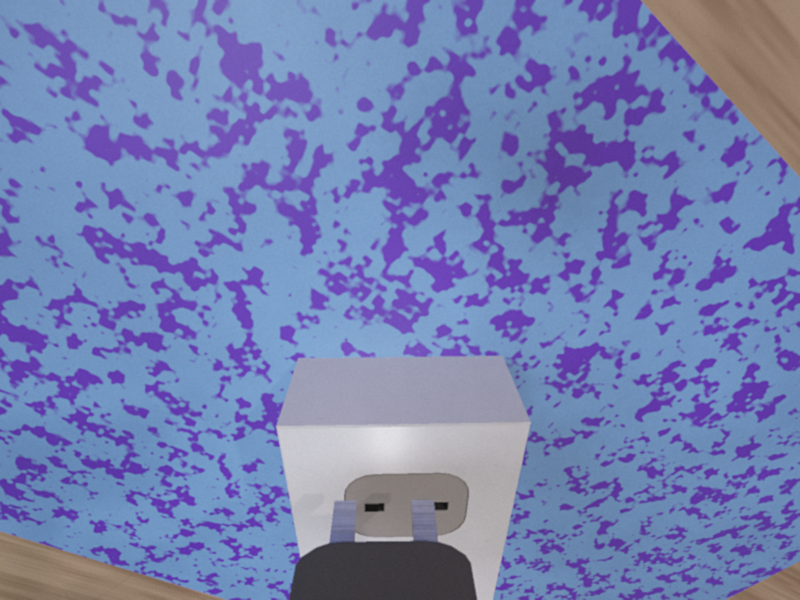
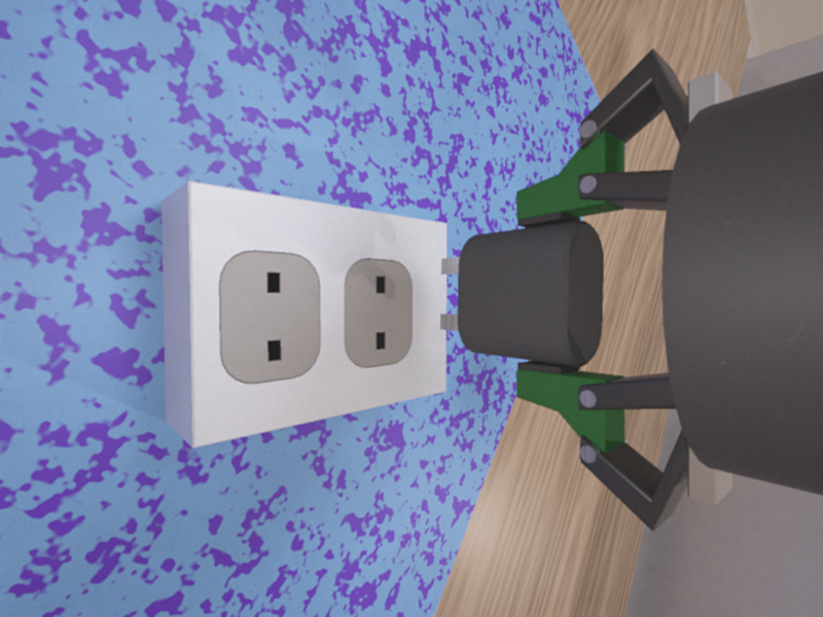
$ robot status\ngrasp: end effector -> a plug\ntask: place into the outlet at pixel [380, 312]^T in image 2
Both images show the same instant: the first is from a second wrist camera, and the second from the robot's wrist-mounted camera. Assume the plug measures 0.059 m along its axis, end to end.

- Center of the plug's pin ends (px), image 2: [443, 294]
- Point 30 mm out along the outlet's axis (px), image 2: [434, 315]
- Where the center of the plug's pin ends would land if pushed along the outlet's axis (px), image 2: [420, 294]
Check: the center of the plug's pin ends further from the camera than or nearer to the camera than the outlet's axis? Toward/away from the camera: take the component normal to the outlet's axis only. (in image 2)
Further
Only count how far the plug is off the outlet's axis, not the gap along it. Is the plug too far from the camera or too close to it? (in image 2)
Too far from the camera, by 21.0 mm.
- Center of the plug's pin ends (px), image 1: [384, 503]
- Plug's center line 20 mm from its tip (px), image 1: [383, 577]
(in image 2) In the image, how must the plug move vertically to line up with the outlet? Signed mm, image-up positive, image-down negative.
-8.0 mm
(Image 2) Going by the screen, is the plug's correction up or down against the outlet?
The correction is down on the screen.
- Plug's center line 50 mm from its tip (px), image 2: [558, 294]
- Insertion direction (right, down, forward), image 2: [-0.67, -0.03, 0.74]
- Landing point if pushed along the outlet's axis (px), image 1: [384, 464]
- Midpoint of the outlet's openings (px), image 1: [406, 506]
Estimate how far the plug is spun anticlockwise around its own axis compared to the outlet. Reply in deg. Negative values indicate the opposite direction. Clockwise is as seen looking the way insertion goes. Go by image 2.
-1
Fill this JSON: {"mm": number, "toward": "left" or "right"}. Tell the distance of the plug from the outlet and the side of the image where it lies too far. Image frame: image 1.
{"mm": 7.0, "toward": "left"}
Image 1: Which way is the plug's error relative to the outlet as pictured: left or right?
Left
